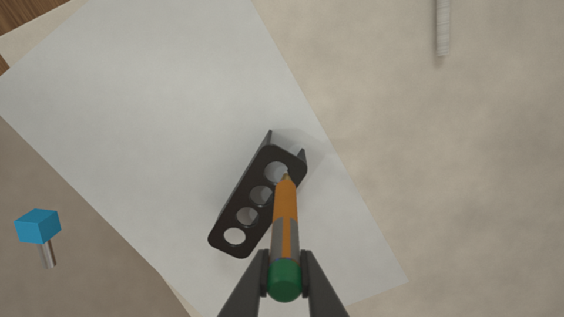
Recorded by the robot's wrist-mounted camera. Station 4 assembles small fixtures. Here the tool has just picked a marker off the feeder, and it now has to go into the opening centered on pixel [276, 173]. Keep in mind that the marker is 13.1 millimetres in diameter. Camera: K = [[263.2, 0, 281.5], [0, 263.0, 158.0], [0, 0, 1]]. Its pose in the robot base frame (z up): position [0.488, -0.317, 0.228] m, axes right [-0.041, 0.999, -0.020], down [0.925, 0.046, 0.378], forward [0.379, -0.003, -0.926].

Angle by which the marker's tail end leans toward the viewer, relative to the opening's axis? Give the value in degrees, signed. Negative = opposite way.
0
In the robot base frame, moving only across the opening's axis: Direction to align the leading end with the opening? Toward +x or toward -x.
+x
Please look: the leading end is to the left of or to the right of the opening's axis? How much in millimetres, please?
7.2 mm right
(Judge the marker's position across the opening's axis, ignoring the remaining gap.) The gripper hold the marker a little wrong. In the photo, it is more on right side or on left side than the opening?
Right side
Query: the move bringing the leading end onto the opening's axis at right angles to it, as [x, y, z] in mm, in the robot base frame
[7.2, -7.3, 0.0]
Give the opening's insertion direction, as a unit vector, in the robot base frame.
[0.00, 0.00, -1.00]
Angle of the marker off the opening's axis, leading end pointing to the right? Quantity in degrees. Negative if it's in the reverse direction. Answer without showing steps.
0
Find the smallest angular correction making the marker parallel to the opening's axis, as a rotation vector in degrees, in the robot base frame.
[0, 0, 0]
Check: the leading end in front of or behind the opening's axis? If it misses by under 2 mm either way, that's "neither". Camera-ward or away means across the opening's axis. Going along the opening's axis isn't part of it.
In front
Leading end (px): [286, 171]
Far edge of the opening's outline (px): [275, 183]
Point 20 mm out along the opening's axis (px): [275, 185]
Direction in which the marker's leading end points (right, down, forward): [0.02, -0.38, 0.93]
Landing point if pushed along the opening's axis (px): [286, 165]
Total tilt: 0 degrees
